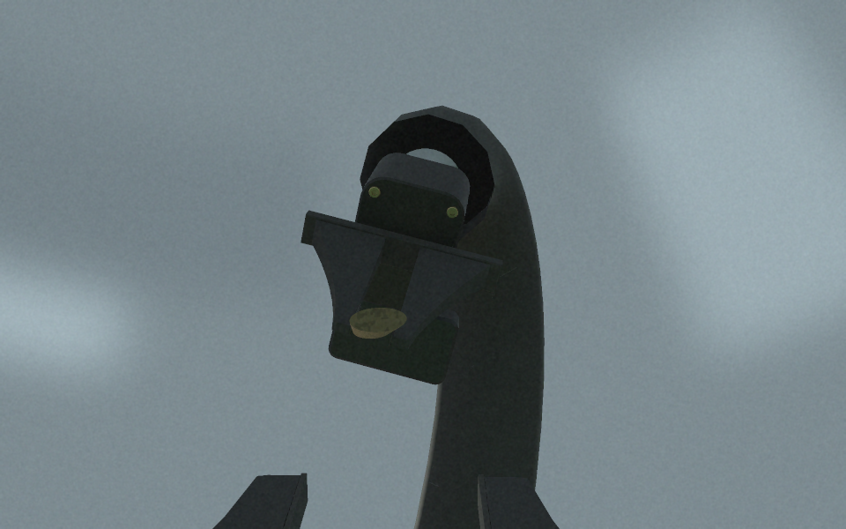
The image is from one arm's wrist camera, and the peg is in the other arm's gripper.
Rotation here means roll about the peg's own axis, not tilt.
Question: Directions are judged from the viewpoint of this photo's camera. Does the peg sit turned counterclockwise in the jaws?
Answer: yes
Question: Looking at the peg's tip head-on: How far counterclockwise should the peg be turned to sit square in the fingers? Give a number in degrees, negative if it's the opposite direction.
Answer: -18
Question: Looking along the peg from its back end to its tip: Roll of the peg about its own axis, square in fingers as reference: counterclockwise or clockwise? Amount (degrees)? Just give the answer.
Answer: clockwise, 18°
